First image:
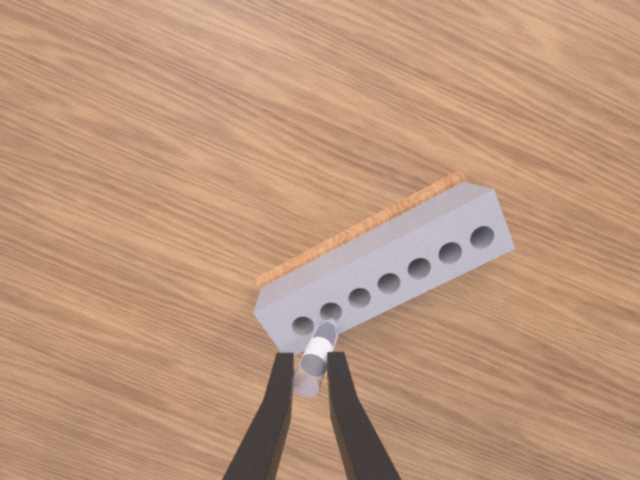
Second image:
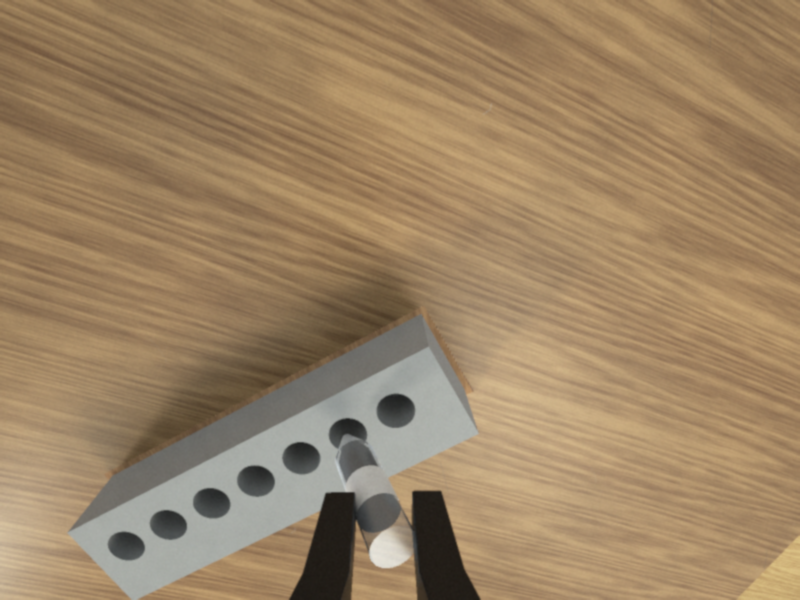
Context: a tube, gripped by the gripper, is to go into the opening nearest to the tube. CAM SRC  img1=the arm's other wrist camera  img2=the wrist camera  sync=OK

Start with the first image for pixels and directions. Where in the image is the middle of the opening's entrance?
(330,312)
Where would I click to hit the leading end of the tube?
(331,320)
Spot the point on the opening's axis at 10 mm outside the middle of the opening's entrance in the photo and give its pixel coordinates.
(332,323)
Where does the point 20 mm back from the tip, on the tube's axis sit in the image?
(321,344)
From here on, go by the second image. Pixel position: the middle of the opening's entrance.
(348,435)
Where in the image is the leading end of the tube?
(346,438)
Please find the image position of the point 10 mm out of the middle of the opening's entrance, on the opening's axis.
(345,454)
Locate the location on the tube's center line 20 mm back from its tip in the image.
(364,479)
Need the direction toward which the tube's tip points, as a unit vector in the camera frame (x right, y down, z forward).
[-0.33, -0.29, 0.90]
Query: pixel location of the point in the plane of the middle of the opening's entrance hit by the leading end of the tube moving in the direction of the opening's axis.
(347,429)
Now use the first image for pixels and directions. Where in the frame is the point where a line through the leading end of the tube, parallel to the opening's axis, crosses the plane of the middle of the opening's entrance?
(331,315)
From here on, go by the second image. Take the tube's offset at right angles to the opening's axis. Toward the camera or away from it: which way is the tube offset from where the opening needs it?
Toward
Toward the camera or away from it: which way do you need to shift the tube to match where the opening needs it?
Away
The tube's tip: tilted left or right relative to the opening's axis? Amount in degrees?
17° left
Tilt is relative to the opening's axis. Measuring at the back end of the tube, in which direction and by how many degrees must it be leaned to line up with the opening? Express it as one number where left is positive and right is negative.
+17°
